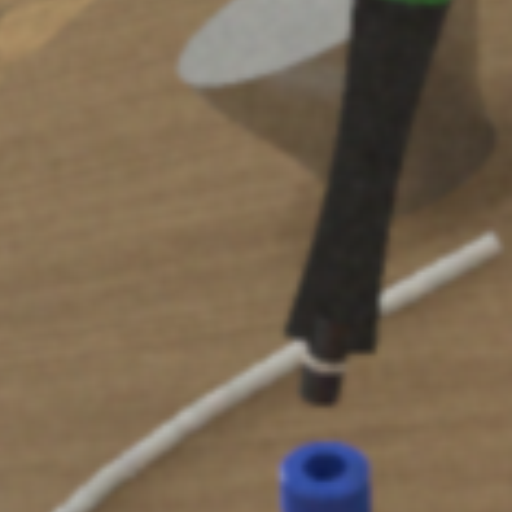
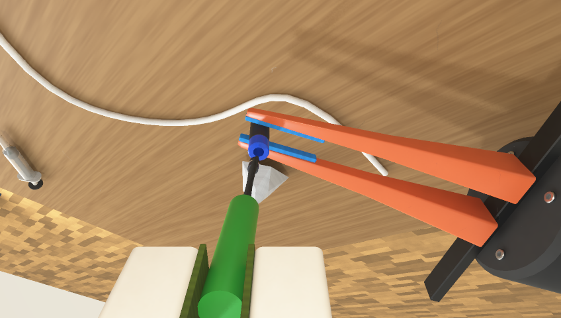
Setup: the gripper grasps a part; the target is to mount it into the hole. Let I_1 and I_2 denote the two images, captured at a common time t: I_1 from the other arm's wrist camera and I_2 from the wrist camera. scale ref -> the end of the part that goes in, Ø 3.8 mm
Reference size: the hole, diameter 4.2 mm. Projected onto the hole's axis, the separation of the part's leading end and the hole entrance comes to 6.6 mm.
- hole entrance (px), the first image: (324, 466)
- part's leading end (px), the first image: (318, 396)
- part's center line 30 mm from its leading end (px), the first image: (382, 86)
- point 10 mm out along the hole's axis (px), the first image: (321, 372)
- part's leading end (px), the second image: (254, 161)
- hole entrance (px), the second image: (258, 152)
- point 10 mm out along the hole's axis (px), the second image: (257, 166)
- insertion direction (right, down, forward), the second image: [-0.02, -0.54, 0.84]
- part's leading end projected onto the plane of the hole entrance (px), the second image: (255, 152)
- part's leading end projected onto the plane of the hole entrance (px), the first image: (320, 458)
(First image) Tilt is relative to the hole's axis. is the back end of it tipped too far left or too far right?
right
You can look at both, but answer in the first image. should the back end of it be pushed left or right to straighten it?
left
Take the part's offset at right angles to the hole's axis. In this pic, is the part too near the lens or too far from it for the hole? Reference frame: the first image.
Too far
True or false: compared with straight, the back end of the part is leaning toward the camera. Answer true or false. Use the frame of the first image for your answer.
false
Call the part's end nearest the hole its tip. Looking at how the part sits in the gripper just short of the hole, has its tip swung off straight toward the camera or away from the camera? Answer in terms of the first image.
Its tip has swung 5° toward the camera.
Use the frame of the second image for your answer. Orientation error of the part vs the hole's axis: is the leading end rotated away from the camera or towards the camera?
away
